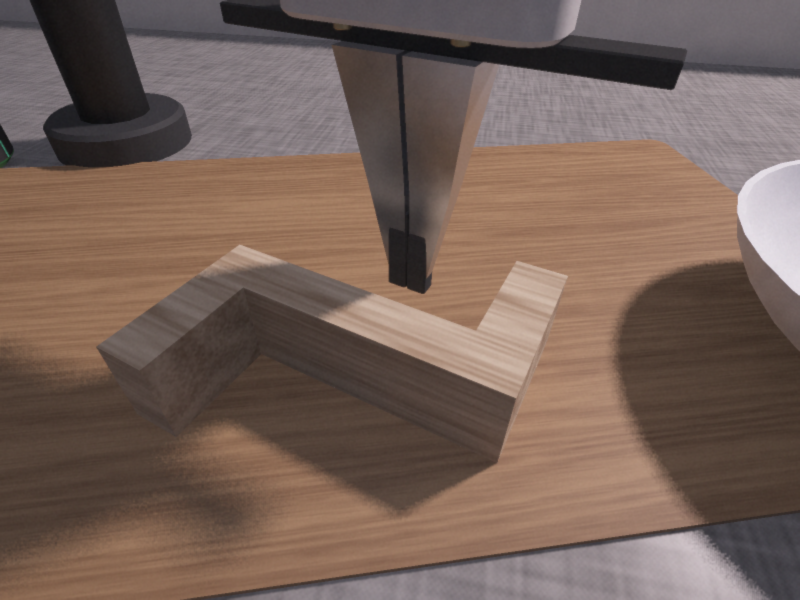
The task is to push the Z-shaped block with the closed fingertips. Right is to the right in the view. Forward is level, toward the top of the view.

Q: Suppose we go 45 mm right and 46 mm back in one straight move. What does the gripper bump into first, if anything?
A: The Z-shaped block
